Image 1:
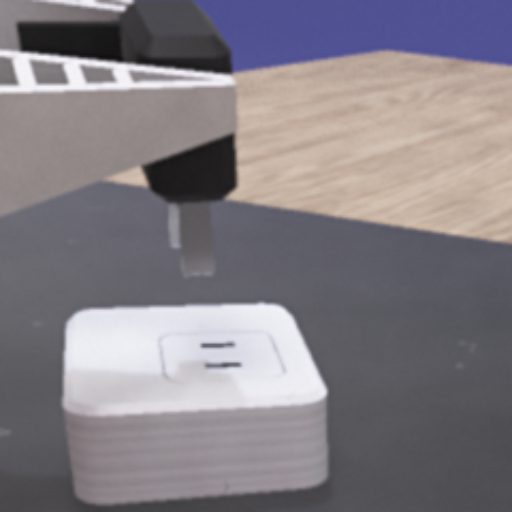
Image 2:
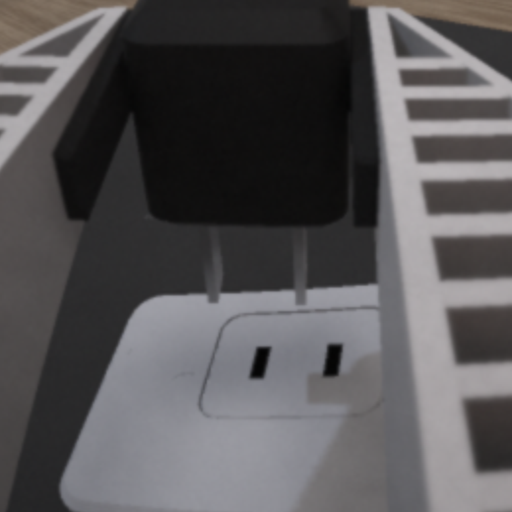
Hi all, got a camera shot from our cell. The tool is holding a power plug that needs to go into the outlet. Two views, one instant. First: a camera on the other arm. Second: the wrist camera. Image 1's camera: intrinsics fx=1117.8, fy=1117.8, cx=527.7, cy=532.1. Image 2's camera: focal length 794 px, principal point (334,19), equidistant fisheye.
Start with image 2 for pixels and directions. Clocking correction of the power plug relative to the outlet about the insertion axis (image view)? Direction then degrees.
CW 6.3 deg
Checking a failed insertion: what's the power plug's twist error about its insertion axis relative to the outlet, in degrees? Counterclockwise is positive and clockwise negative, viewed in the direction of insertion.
6.3°
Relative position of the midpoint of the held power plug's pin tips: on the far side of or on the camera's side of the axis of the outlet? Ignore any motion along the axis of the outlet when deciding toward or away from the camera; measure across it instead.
Camera's side
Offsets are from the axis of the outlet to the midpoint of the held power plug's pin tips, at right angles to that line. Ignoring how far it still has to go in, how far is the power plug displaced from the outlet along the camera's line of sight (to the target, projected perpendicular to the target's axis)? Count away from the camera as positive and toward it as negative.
-4.2 mm
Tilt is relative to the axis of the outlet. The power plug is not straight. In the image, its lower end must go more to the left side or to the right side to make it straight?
right
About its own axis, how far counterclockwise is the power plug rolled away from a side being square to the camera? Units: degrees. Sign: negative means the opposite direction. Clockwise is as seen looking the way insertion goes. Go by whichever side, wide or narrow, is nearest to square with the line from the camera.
-7.6
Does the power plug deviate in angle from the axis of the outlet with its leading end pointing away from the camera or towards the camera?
Away
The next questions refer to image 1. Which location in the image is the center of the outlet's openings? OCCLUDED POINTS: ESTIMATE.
(220,355)
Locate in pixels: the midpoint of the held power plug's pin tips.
(192,259)
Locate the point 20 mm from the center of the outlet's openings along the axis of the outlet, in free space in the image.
(215,265)
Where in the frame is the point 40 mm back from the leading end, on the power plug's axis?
(176,63)
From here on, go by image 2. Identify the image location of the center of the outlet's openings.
(296,361)
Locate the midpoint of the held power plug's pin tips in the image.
(258,290)
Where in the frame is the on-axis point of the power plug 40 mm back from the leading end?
(241,53)
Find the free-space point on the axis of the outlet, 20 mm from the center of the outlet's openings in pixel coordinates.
(266,276)
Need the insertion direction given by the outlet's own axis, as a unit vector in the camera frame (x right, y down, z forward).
[0.20, 0.90, 0.39]
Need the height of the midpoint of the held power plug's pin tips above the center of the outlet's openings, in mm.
21.3 mm
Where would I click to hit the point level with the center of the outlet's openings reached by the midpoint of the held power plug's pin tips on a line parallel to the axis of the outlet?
(292,381)
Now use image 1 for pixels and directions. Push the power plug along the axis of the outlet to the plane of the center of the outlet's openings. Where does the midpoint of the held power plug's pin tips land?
(199,356)
